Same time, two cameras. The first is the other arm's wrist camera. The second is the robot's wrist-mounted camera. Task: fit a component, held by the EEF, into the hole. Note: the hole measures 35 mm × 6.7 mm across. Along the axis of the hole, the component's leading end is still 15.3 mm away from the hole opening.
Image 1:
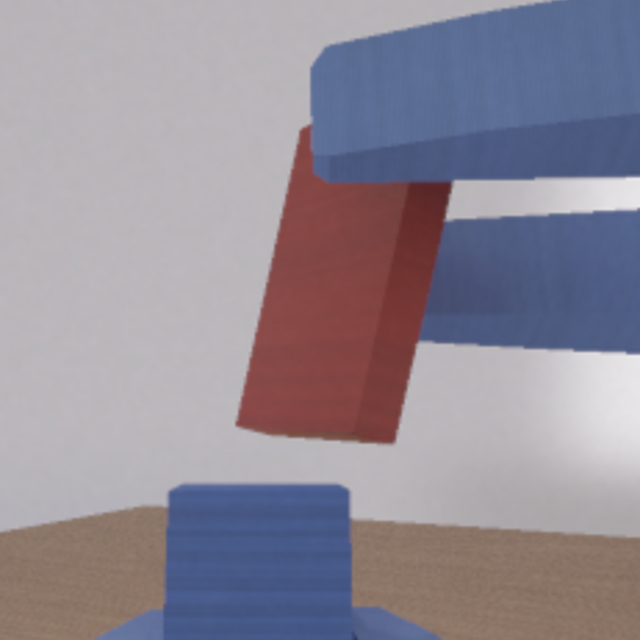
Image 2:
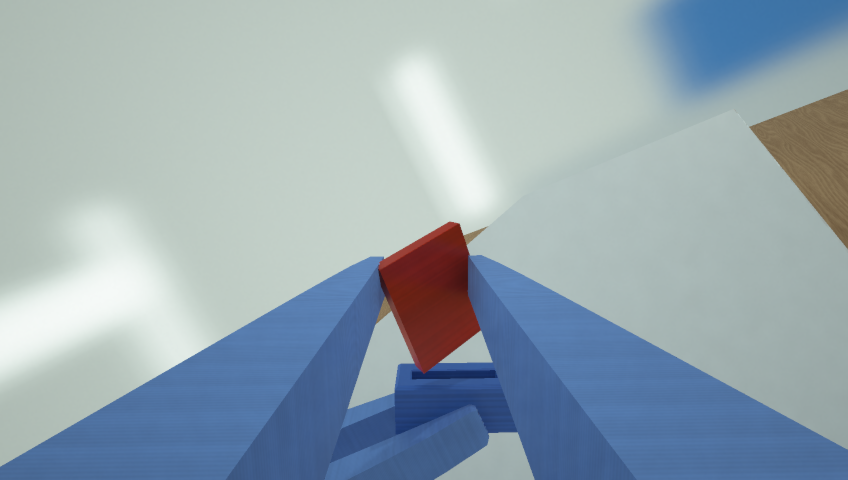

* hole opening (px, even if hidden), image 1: [270, 542]
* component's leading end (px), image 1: [307, 435]
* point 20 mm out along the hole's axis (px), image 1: [271, 404]
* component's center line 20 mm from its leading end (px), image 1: [338, 291]
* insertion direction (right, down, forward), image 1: [0.00, 0.96, -0.30]
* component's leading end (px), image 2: [455, 343]
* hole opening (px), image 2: [454, 373]
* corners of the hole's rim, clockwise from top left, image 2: [411, 370], [495, 369], [498, 377], [411, 378]
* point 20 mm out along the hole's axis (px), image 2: [454, 327]
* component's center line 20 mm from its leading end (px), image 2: [439, 302]
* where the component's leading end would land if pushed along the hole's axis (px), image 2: [455, 380]
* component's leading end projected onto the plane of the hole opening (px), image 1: [307, 542]
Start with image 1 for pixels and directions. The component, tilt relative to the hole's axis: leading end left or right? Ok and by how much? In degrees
13 degrees left
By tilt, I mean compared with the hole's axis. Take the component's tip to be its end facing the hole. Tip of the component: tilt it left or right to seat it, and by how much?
Right by 13°
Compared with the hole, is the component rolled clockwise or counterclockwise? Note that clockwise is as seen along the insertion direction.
counterclockwise
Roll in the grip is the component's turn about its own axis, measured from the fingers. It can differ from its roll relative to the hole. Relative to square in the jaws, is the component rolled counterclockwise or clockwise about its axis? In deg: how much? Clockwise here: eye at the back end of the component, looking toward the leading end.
33 degrees counterclockwise
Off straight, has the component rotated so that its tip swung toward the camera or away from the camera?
Away from the camera
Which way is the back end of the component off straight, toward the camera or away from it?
Toward the camera, by 19°.
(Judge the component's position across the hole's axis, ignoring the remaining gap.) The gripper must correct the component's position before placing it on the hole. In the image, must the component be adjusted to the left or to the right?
To the left
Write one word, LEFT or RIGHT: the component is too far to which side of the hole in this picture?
RIGHT
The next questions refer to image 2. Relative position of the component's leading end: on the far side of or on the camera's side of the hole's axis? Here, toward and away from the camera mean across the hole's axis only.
camera's side
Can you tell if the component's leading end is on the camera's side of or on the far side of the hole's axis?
camera's side
